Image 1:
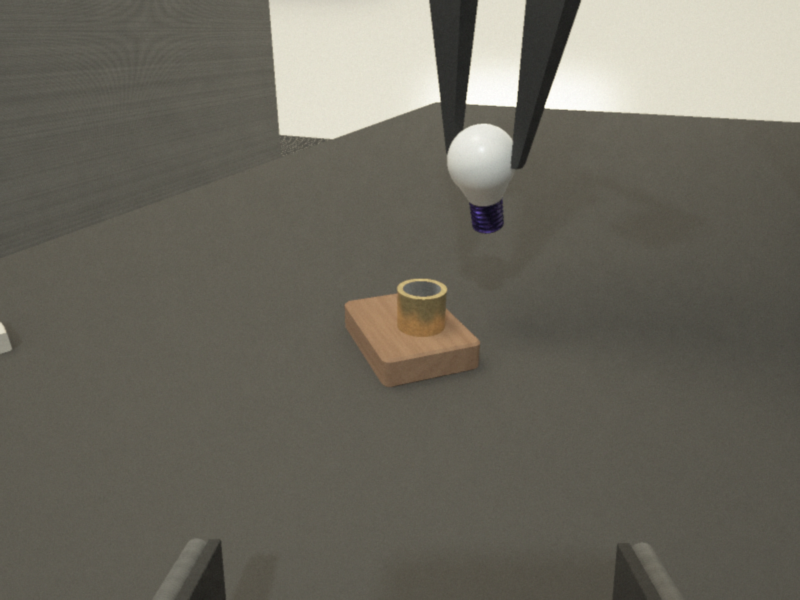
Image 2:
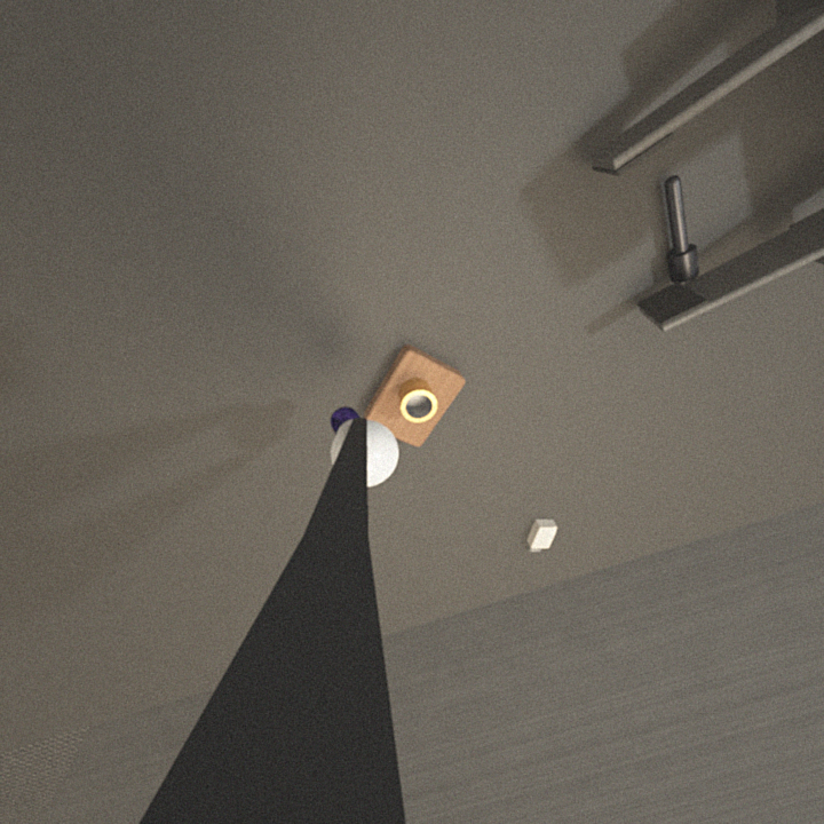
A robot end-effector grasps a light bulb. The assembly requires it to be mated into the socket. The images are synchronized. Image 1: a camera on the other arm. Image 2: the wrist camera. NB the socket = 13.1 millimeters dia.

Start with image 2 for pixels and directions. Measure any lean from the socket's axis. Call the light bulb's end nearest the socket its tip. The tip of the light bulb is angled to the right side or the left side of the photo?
It is angled to the left side.
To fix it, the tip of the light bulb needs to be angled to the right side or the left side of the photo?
It needs to be angled to the right side.
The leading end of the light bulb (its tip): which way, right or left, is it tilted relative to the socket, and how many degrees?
Left, 18.7°
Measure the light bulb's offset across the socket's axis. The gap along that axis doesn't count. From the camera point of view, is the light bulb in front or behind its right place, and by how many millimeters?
In front, 7.0 mm
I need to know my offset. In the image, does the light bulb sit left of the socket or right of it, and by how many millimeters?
Left of it, 33.0 mm
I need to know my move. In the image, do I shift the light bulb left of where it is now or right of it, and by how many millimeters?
Right of it, 33.0 mm
